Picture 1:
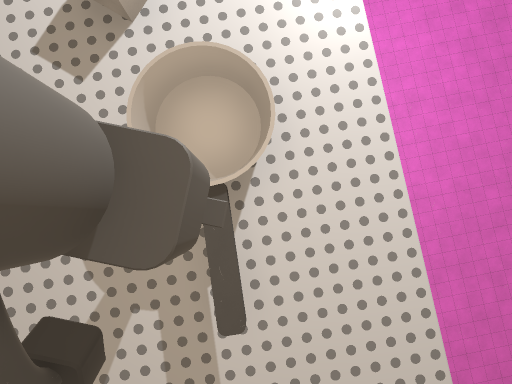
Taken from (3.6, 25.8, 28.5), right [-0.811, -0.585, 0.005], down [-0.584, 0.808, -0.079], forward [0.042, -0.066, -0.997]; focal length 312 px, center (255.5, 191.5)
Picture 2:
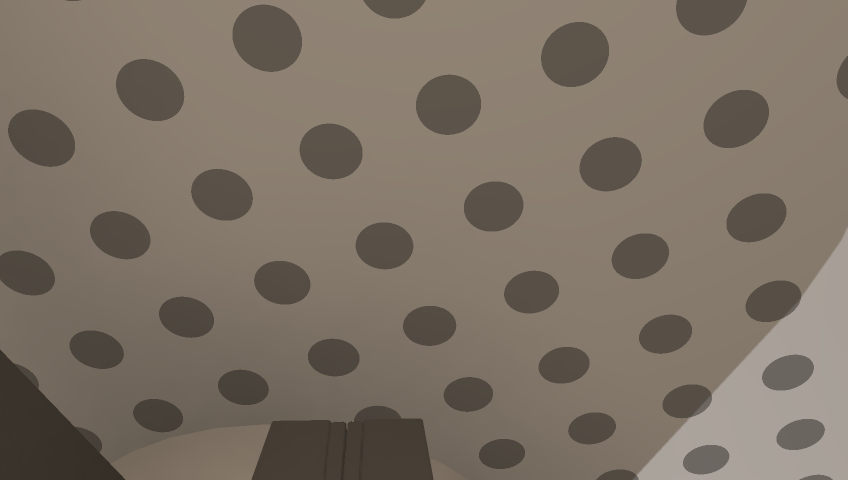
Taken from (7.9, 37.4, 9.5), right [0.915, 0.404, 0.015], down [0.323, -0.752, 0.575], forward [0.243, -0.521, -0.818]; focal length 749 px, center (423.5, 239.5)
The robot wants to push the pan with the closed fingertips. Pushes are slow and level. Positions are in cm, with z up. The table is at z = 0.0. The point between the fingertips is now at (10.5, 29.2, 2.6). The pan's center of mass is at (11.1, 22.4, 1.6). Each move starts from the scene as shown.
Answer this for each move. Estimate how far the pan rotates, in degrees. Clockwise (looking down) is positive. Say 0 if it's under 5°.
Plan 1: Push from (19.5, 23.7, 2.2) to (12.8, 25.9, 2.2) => -28
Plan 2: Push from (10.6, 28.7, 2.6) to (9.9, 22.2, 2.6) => -20
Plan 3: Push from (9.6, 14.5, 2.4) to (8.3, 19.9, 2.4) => 19
